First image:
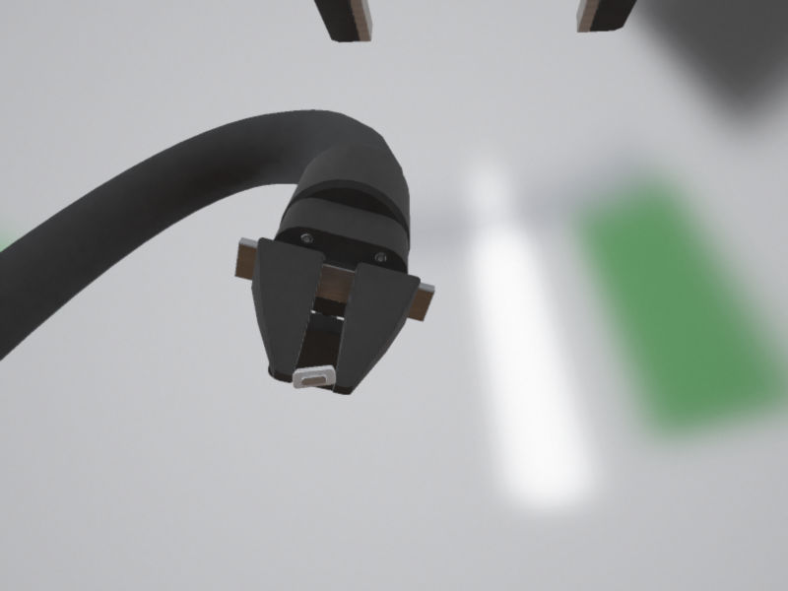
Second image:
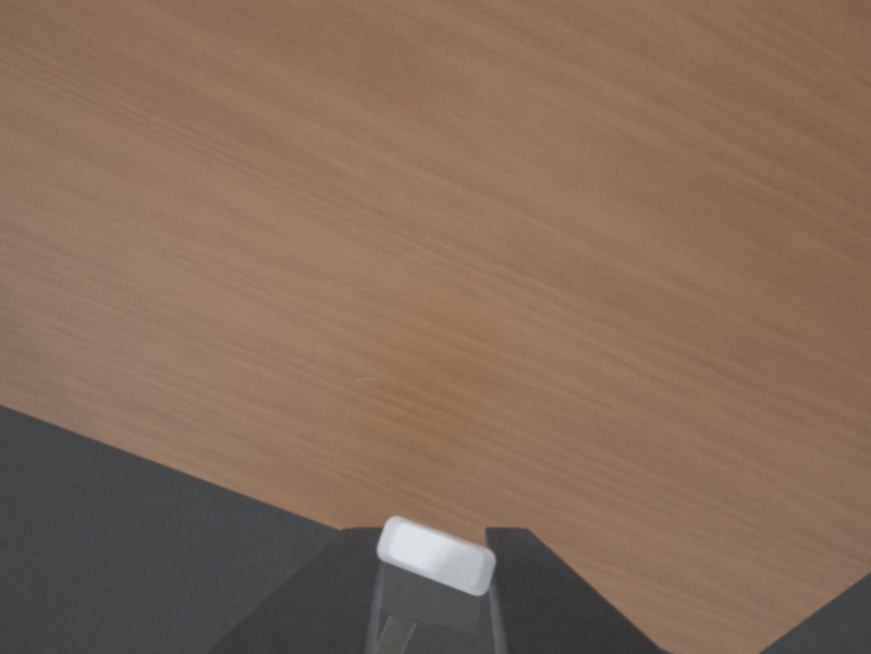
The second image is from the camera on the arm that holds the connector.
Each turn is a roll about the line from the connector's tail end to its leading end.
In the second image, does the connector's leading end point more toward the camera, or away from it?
away
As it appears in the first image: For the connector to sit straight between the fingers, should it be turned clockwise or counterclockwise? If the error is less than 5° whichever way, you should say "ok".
clockwise
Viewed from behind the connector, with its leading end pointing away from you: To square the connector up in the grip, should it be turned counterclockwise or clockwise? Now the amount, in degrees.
counterclockwise, 18.9°
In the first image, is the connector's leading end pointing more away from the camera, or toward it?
toward
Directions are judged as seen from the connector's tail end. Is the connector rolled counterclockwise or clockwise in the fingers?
clockwise
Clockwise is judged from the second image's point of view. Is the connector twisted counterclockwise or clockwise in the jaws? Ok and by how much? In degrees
clockwise, 18.9°
